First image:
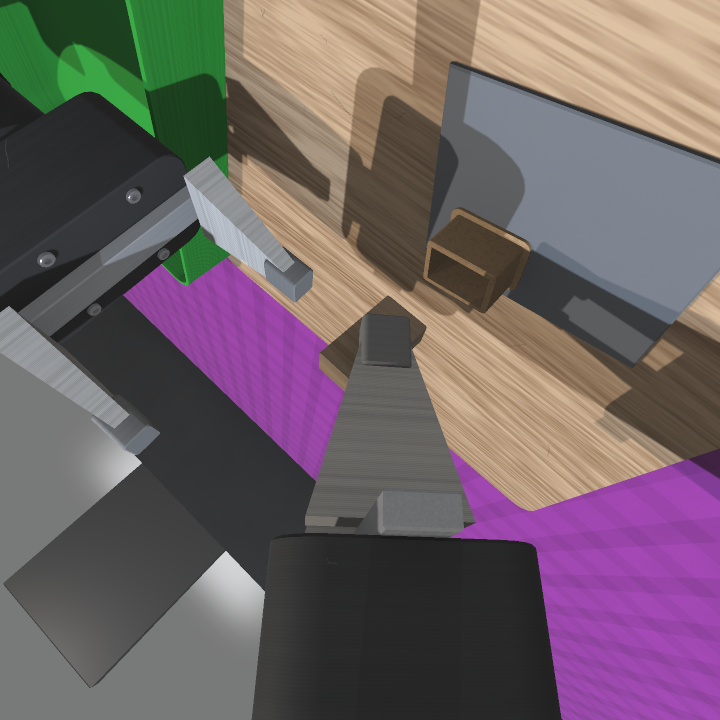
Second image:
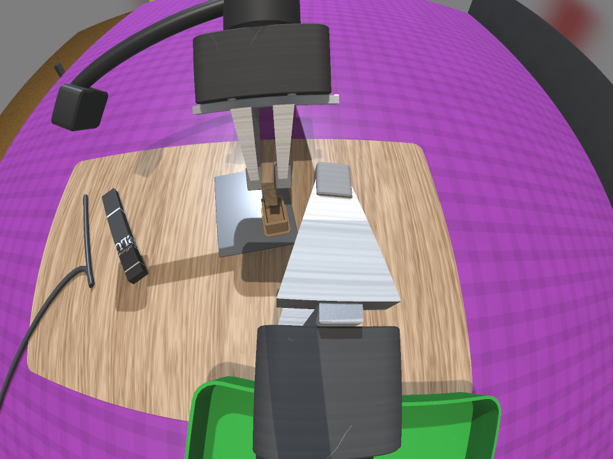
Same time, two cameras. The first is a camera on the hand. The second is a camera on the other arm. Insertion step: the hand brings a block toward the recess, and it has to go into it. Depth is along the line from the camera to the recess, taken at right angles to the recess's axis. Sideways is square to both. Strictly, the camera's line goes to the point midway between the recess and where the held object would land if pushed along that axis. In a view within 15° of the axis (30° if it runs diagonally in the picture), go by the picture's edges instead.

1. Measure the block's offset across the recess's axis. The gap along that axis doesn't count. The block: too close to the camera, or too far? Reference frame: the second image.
Too close
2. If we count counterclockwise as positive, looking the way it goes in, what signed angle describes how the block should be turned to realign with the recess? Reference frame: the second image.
9°
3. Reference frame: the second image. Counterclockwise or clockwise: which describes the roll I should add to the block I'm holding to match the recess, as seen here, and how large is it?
Counterclockwise, 9°.
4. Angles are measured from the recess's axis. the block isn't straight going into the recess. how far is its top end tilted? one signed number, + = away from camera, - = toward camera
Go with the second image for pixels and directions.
-2°
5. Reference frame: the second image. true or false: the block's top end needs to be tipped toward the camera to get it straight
false
